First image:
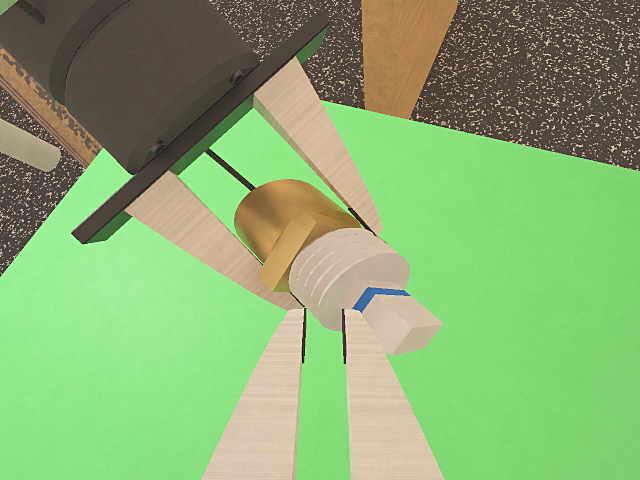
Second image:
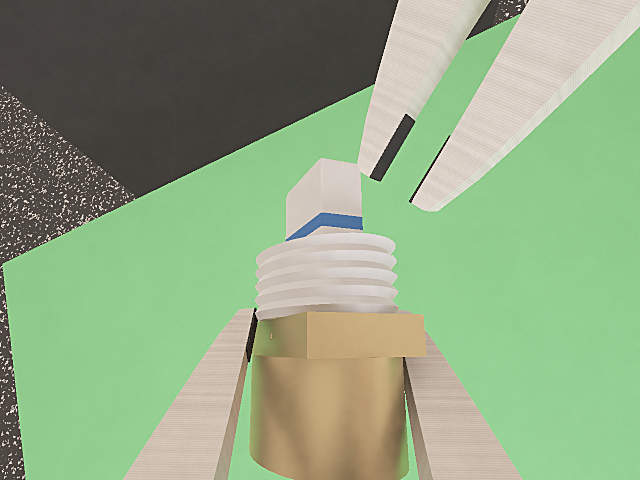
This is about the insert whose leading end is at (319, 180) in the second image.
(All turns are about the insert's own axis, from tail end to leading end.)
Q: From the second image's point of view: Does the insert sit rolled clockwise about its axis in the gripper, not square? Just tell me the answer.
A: Yes
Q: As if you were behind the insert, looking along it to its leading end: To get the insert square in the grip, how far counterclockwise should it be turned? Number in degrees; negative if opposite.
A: 23
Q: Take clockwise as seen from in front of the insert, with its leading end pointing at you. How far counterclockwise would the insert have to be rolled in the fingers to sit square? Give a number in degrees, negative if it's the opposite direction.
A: -23
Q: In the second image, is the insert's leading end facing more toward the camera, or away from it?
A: Away
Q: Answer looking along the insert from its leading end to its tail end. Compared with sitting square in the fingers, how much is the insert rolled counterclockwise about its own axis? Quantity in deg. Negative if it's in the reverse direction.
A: 23
